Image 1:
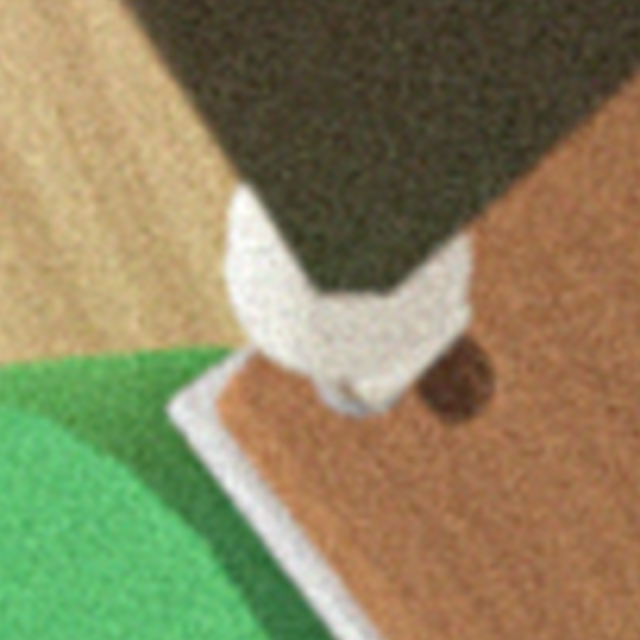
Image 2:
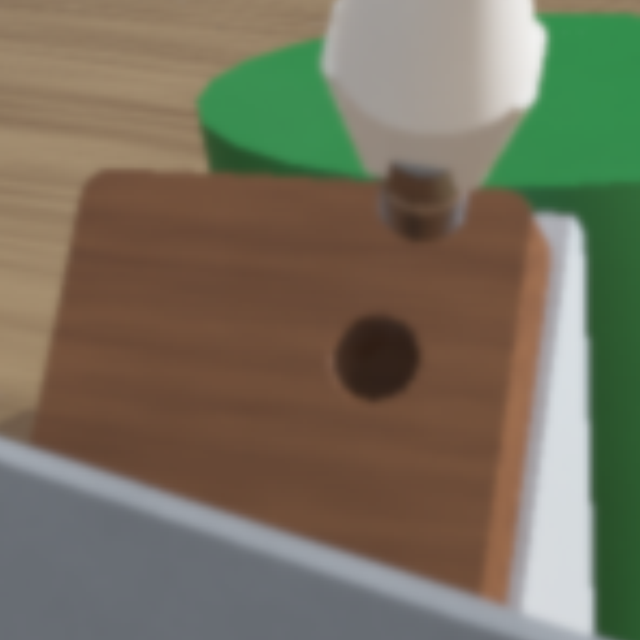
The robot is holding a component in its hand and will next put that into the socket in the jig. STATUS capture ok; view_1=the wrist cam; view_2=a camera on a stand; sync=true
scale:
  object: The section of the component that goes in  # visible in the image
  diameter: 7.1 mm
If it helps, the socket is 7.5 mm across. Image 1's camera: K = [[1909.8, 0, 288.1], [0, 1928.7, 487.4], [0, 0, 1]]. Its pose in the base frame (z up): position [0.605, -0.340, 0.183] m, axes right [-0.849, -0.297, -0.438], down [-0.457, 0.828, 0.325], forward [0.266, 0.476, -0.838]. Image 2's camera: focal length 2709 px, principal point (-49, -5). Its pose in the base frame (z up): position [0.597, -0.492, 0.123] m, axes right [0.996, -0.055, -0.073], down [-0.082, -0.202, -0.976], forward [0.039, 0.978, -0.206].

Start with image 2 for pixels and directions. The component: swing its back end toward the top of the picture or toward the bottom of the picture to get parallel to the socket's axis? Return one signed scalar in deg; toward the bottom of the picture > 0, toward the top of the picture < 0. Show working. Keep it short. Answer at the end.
Tip at (421, 207)
20 mm back along its center line: (431, 65)
If it were straight, that would be at (359, 109)
The difference has a component of 38.3 px toward the top of the picture
At about 11.85 px/mm, that's 38.3 / 11.85 = 3.2 mm
Its back end leans asin(3.2 / 20) = 9° that way, so its tip points toward the bottom of the picture
So: 9

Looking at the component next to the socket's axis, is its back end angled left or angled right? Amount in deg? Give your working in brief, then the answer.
Tip at (421, 207)
20 mm back along its center line: (431, 65)
If it were straight, that would be at (359, 109)
The difference has a component of 73.4 px right
At about 13.07 px/mm, that's 73.4 / 13.07 = 5.6 mm
Its back end leans asin(5.6 / 20) = 16° that way, so its tip points left
So: right, 16 deg

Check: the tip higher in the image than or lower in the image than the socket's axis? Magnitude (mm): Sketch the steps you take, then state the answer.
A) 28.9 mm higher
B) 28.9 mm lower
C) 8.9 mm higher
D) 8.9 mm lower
Tip at (421, 207), socket at (375, 357)
Gap along the axis ≈ 9.2 mm
Pushed straight in, it lands at (447, 247)
Its miss has a component of 99.0 px toward the top of the picture
Scale that way ≈ 11.12 px/mm
Offset = 99.0 / 11.12 = 8.9 mm
So: C
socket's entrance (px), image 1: (457, 377)
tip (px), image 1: (361, 371)
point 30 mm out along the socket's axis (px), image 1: (607, 262)
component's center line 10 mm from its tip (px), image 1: (356, 326)
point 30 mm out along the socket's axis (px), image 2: (274, 227)
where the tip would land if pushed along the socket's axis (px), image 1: (328, 401)
